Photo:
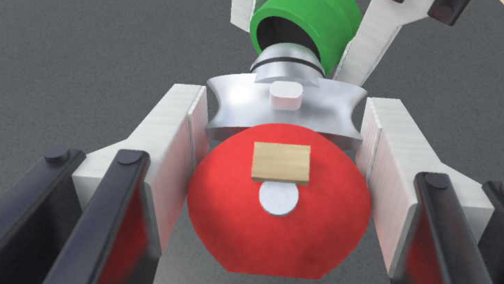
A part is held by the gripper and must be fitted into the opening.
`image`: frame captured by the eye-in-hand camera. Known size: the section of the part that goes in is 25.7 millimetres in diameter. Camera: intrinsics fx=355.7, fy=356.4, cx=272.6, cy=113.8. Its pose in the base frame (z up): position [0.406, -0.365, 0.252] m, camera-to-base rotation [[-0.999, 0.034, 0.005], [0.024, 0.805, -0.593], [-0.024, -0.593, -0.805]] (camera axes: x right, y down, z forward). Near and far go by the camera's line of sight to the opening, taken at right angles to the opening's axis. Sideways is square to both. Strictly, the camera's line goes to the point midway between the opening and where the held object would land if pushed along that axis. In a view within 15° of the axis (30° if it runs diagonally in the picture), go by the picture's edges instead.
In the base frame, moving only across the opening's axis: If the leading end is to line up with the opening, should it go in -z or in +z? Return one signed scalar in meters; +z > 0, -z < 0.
-0.0012

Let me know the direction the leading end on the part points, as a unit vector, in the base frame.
[-0.11, -0.98, 0.19]

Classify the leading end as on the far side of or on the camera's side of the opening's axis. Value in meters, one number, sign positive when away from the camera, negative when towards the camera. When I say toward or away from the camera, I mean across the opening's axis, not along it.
-0.0028

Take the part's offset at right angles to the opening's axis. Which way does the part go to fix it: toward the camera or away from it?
Away from the camera, 2.8 mm.

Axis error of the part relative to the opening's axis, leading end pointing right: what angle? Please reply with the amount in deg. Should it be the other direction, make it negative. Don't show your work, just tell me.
-31

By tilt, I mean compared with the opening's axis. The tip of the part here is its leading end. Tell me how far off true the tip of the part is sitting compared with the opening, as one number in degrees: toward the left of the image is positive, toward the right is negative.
31°
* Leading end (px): (288, 60)
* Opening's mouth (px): (287, 49)
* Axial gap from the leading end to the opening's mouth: 0.0052 m
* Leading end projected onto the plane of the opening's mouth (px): (296, 51)
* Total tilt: 31°
